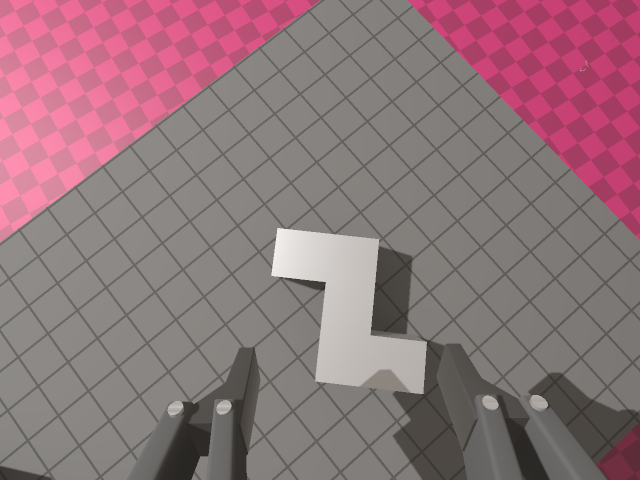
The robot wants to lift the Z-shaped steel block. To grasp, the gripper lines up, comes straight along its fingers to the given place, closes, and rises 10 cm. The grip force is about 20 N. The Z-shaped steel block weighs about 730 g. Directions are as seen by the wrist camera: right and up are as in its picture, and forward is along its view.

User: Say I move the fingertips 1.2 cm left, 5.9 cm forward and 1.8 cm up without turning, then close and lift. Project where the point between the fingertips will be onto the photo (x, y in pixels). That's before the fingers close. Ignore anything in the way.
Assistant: (319, 293)

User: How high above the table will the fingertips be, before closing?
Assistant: 2.0 cm

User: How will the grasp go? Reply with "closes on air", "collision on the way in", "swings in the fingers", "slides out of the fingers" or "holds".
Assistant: holds

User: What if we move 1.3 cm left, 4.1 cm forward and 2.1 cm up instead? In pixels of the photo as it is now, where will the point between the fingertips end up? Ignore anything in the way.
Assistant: (317, 293)

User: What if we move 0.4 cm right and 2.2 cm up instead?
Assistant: (359, 308)
